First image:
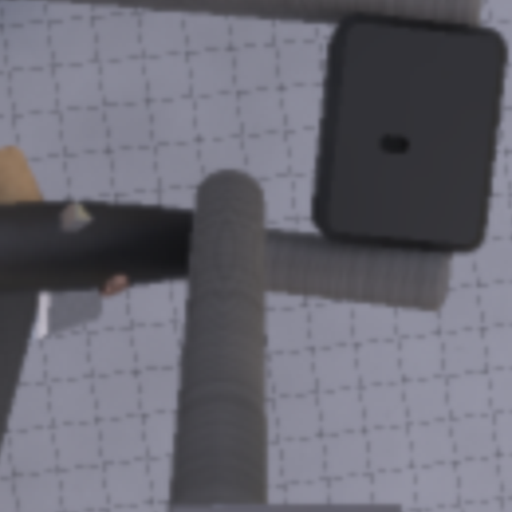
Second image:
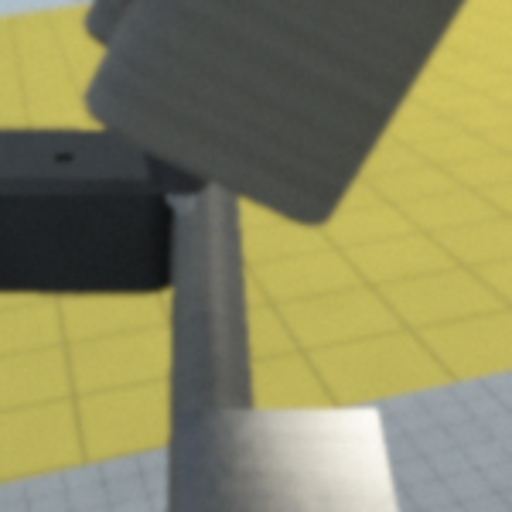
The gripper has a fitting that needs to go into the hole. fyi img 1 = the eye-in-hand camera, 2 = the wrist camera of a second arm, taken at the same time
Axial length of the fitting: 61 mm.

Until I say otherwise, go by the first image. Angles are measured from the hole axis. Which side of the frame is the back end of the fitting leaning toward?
Left

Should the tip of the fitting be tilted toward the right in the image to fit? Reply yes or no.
no

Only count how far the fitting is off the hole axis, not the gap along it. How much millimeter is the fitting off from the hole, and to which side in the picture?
22.0 mm to the left

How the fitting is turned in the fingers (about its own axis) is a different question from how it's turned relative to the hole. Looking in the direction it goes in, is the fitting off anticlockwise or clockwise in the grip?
anticlockwise

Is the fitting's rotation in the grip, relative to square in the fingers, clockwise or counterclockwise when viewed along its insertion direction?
Counterclockwise

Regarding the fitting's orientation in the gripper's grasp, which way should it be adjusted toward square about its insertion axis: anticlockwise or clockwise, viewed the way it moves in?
Clockwise

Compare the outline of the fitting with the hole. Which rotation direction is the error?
Counterclockwise

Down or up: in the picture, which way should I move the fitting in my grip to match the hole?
up

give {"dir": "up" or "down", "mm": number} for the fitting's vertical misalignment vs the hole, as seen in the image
{"dir": "down", "mm": 14.1}

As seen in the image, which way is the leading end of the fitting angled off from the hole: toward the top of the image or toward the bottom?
bottom
